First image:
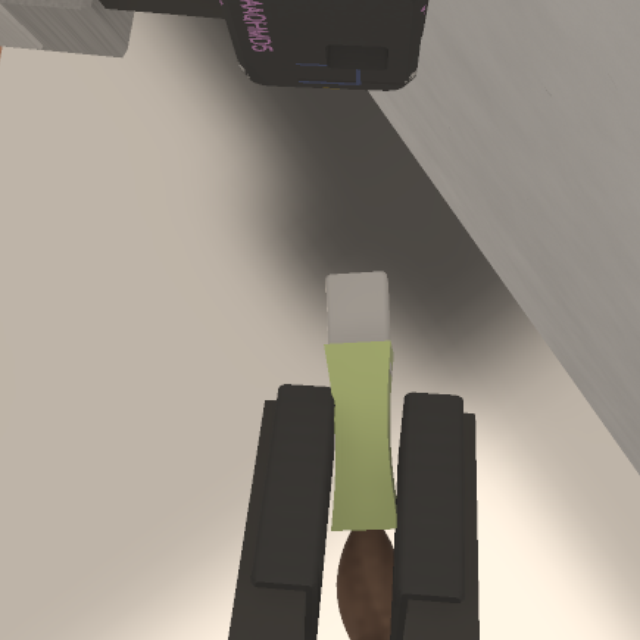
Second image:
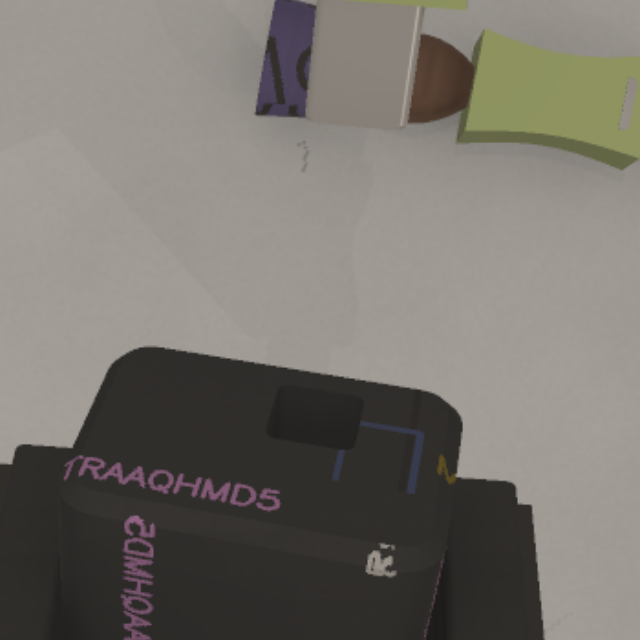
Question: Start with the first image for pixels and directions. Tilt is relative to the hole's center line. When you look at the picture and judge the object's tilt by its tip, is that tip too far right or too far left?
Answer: The tip is too far left.
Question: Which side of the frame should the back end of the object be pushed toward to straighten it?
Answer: Left
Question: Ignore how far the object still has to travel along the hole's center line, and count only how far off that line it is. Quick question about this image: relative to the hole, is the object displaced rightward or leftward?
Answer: It's displaced rightward.
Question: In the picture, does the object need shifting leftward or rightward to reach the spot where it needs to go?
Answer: It needs shifting leftward.
